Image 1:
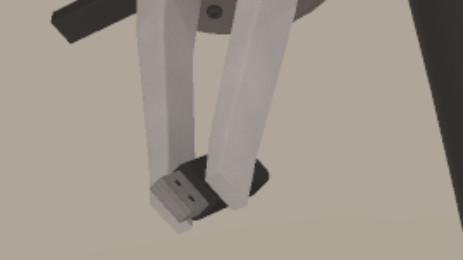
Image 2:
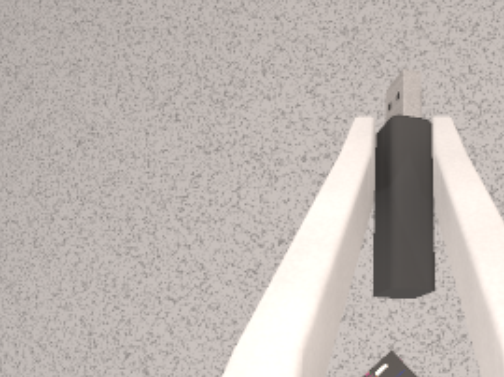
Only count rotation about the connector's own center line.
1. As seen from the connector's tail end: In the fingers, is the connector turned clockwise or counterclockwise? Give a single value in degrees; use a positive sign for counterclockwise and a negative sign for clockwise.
-21

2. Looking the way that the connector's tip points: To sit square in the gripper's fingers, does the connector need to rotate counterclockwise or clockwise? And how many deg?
Counterclockwise, 21°

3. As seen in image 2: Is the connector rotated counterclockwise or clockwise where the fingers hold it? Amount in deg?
Clockwise, 21°
